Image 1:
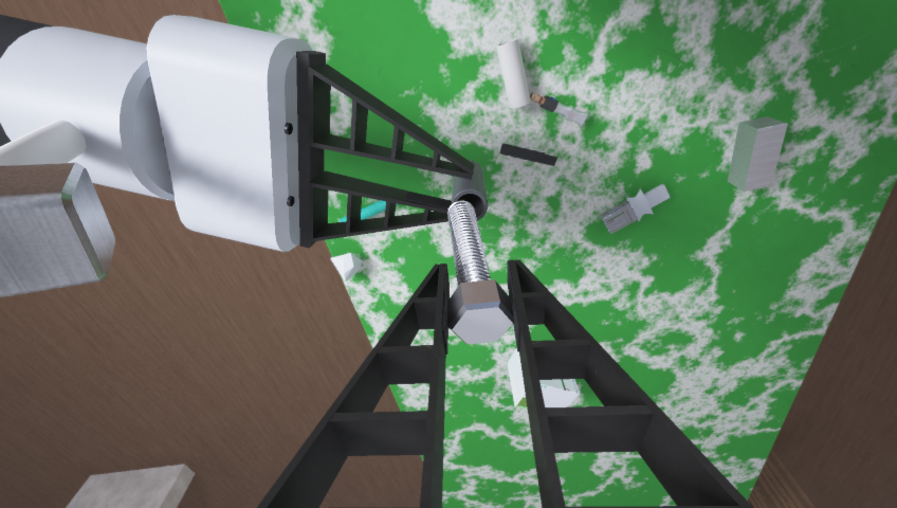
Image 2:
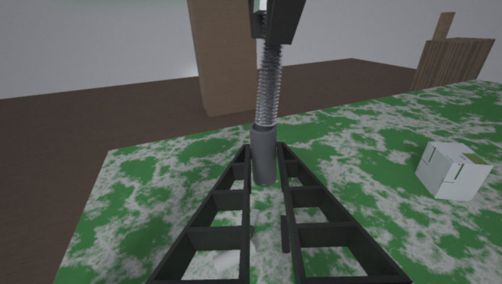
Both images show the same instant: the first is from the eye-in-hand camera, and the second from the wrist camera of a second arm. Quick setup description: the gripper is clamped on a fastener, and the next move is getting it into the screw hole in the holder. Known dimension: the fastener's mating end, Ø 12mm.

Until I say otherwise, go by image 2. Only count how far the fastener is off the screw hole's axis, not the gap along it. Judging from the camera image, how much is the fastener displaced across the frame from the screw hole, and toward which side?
1.3 mm toward the right
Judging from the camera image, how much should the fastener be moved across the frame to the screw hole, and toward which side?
1.3 mm toward the left
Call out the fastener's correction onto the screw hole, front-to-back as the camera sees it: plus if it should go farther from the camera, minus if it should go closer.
+3.7 mm
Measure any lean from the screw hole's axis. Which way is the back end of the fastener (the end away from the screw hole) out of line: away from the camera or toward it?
Away from the camera
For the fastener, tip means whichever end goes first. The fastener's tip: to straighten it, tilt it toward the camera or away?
Away, by 7.7°.
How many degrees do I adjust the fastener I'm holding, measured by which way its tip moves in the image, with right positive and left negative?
6.5°
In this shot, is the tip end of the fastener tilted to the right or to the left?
It's tilted to the left.
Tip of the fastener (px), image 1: (460,211)
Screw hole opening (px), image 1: (469,206)
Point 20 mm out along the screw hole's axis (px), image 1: (470,227)
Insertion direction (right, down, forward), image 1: [0.03, -0.52, 0.86]
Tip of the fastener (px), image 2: (265,123)
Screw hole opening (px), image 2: (263,126)
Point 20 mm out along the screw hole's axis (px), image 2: (262,93)
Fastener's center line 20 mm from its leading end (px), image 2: (268,87)
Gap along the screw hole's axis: 3.8 mm
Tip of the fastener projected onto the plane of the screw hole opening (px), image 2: (265,129)
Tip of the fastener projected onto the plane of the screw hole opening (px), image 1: (460,207)
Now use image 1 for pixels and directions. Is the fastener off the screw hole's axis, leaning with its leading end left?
Yes
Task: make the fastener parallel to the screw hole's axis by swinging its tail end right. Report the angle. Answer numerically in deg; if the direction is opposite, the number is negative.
-5.8
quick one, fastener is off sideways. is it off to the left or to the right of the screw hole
to the left
